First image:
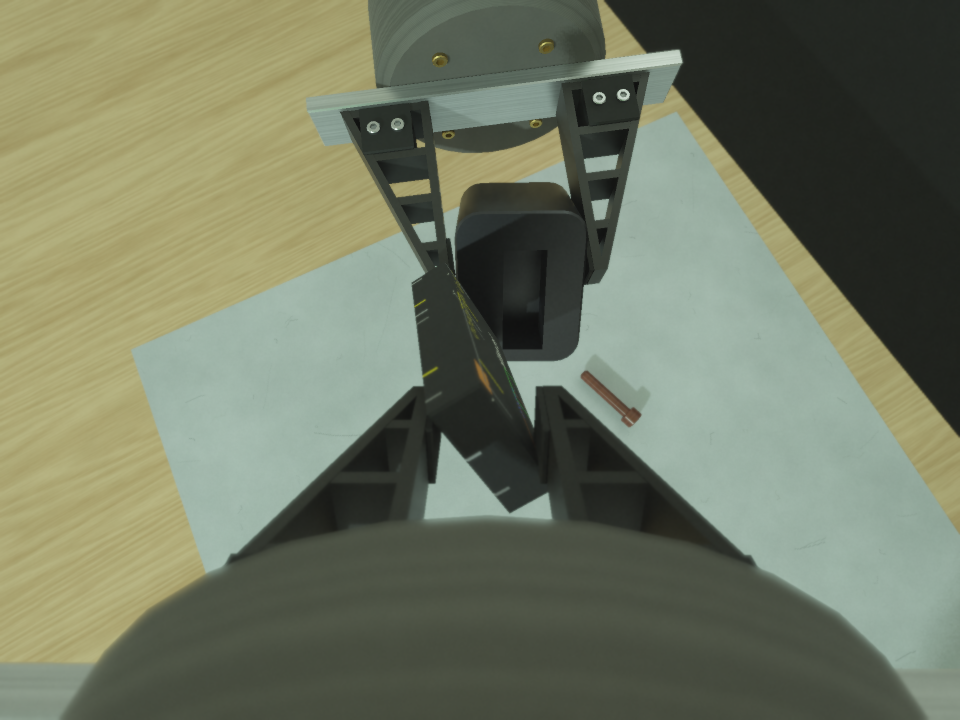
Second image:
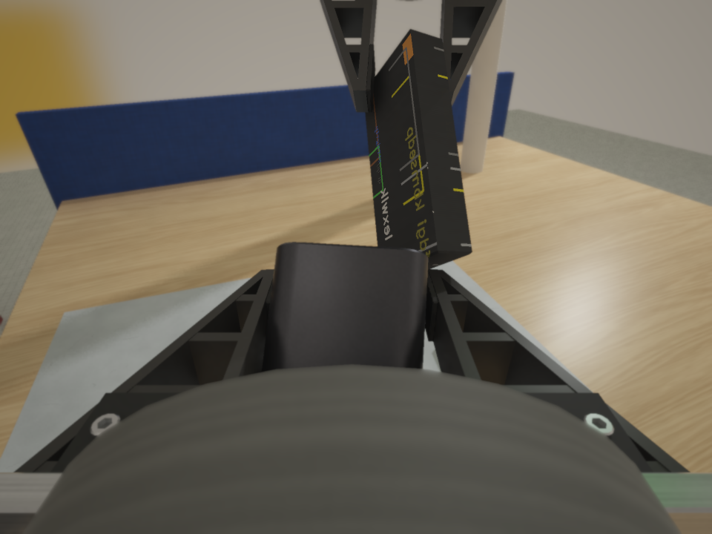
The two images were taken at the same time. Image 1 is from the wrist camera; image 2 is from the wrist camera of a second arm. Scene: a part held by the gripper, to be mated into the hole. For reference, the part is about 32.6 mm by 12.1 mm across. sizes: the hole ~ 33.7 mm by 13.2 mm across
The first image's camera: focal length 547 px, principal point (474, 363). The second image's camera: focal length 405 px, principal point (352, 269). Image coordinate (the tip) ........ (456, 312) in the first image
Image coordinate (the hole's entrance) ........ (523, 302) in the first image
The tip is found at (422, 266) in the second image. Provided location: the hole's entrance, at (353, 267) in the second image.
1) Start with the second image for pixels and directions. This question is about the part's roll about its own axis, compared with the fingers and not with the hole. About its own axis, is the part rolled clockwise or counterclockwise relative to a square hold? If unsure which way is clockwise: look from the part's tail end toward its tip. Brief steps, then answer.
Across its tip, its midline runs from (407, 266) to (436, 266)
Square in the fingers, that would run from (404, 268) to (439, 264)
So it's rolled about 30° counterclockwise
Answer: Counterclockwise
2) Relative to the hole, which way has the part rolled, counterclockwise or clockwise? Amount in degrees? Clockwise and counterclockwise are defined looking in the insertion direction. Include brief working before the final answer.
Across its tip, its midline runs from (407, 266) to (436, 266)
Matched to the hole, that would run from (404, 268) to (439, 264)
So it's rolled about 30° counterclockwise
Answer: Counterclockwise, 30°
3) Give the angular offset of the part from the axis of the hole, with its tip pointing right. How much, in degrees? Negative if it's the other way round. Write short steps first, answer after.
Tip at (422, 266)
50 mm back along its center line: (405, 122)
If it were straight, that would be at (429, 121)
The difference has a component of 23.8 px left
At about 2.98 px/mm, that's 23.8 / 2.98 = 8.0 mm
Its tail end leans asin(8.0 / 50) = 9° that way, so its tip points right
Answer: 9
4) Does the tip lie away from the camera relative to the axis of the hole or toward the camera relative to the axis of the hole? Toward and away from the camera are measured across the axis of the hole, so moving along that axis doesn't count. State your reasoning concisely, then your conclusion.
The second image: tip at (422, 266), hole at (353, 267)
The first image: tip at (456, 312), hole at (523, 302)
Let g be the gap along the axis, d the offset away from the second image's camera, and s the offset to the right in the second image
s ≈ 21.3 mm
In the second image it looks 2.1 mm out along the axis: 0.98 g - 0.2 d + 0.02 s = 2.1
In the first image it looks -0.4 mm out along the axis: 0.4 g + 0.91 d - 0.14 s = -0.4
Solving: g = 2.1 mm, d = 1.9 mm
Answer: Away
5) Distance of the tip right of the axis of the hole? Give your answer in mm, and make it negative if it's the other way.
21.3
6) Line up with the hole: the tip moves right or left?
Left
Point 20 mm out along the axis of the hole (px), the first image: (528, 330)
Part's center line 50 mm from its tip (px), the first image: (480, 397)
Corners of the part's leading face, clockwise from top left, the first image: (413, 282), (444, 263), (495, 339), (467, 356)
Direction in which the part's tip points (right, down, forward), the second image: [0.08, 0.98, -0.20]
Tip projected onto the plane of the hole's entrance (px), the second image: (421, 273)
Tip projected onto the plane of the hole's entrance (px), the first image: (456, 309)
